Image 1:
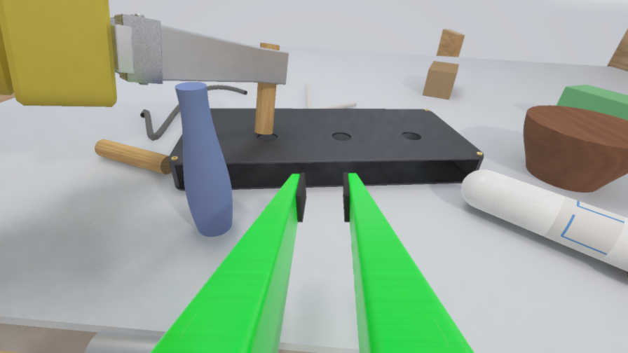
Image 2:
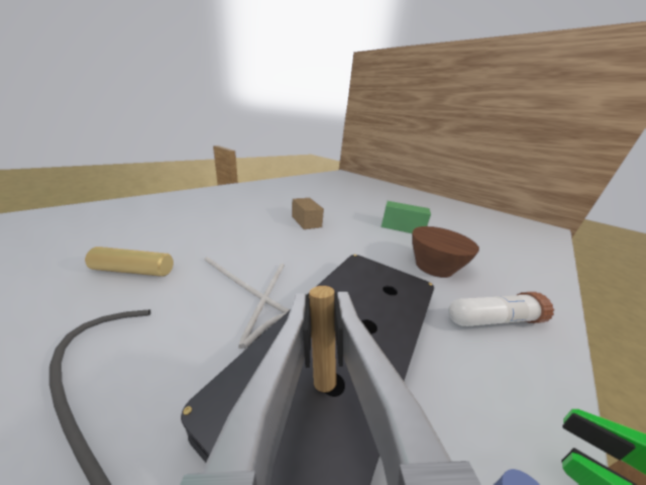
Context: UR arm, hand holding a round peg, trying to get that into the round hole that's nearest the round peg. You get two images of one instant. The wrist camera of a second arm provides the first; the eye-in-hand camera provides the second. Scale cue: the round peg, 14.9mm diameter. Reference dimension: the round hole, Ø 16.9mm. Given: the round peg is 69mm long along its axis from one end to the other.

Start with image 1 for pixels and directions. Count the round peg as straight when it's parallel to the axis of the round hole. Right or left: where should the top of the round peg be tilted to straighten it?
left

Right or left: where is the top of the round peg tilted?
right

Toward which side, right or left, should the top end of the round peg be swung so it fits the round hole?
left

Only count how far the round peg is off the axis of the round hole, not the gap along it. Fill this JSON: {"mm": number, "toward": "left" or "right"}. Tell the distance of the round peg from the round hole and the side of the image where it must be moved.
{"mm": 3.1, "toward": "right"}

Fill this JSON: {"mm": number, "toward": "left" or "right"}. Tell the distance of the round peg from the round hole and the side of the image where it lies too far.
{"mm": 3.1, "toward": "left"}

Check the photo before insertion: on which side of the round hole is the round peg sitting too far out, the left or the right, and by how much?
The left, 3.1 mm

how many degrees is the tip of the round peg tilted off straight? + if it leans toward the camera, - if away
+12.0°

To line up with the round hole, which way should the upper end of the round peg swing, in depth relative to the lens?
Toward the lens

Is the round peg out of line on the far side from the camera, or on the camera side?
On the far side from the camera, 5.1 mm.

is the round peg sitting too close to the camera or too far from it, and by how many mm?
too far from the camera, 5.1 mm

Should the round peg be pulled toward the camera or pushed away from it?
pulled
